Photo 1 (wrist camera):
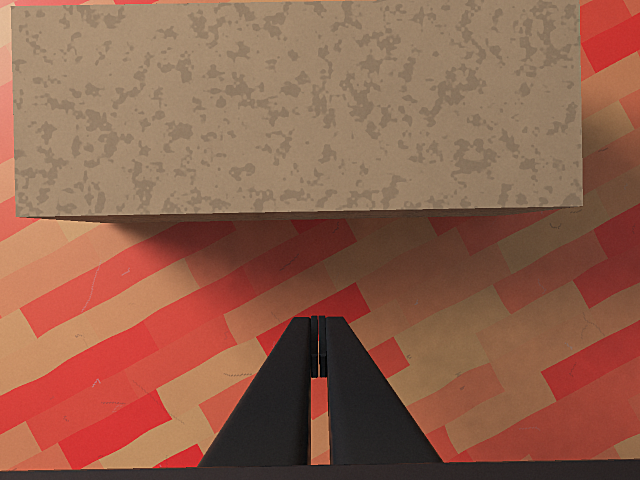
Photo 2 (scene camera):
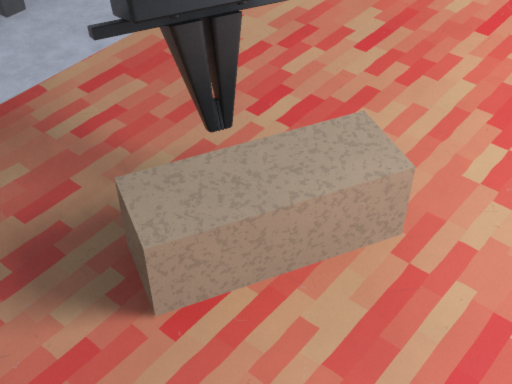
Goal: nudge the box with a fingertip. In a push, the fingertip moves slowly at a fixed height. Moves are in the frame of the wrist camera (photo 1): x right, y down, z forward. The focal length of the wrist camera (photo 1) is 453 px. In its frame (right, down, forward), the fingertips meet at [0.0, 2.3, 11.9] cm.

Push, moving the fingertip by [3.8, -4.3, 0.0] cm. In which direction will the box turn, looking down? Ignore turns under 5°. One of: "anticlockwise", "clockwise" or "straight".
anticlockwise

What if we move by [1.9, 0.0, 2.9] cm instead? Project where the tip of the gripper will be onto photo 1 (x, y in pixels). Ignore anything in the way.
[376, 308]

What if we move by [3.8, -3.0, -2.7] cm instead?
[504, 204]

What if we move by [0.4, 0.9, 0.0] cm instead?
[334, 360]
